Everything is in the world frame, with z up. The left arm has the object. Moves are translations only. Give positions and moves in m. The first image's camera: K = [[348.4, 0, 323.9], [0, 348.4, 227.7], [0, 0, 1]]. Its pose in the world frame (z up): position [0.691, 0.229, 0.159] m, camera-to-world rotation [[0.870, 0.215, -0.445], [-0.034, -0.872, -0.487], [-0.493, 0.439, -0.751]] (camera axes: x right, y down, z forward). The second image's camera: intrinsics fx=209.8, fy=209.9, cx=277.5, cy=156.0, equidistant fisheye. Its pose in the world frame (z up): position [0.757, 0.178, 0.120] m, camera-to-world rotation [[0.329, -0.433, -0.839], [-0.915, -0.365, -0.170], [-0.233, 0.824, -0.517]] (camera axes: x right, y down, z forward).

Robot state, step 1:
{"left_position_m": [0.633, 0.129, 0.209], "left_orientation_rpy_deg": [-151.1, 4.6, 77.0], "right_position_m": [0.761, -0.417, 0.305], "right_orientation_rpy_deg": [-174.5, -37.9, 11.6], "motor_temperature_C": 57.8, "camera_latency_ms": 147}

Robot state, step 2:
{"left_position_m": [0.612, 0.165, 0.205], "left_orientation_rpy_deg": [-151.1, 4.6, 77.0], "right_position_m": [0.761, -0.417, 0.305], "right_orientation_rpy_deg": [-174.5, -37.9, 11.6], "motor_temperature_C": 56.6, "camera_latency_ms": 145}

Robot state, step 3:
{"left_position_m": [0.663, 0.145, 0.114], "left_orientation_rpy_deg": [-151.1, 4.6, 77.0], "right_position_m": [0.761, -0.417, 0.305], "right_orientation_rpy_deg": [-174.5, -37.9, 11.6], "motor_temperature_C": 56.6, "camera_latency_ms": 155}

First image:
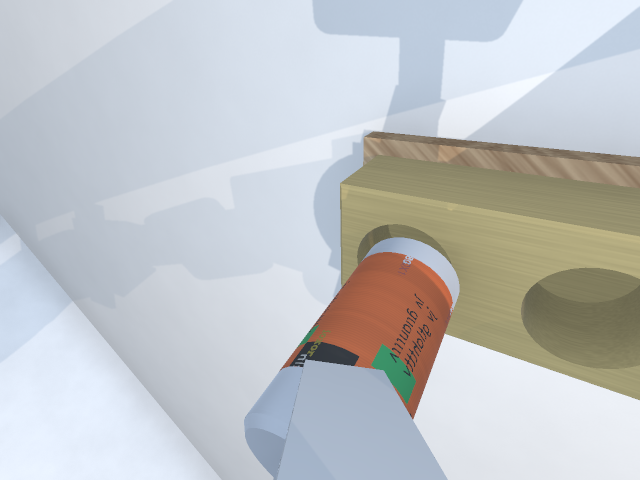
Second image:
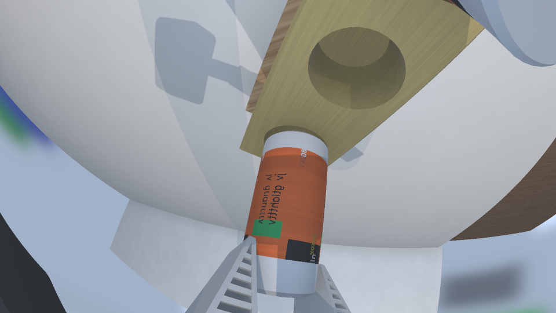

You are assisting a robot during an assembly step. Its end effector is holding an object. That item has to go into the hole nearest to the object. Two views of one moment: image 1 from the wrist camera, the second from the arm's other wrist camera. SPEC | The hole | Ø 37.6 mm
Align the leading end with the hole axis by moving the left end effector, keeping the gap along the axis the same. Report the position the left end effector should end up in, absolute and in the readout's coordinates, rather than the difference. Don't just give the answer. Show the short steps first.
Now at [0.663, 0.145, 0.114]
Move by [-0.004, -0.001, 0.000]
x: 0.663 - 0.004 = 0.659
y: 0.145 - 0.001 = 0.144
z: 0.114 + 0.000 = 0.114
=> [0.659, 0.144, 0.114]
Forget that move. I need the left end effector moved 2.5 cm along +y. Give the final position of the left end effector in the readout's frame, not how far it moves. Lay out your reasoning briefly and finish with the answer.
Now at [0.663, 0.145, 0.114]
Move by [0.000, 0.025, 0.000]
x: 0.663 + 0.000 = 0.663
y: 0.145 + 0.025 = 0.170
z: 0.114 + 0.000 = 0.114
=> [0.663, 0.170, 0.114]
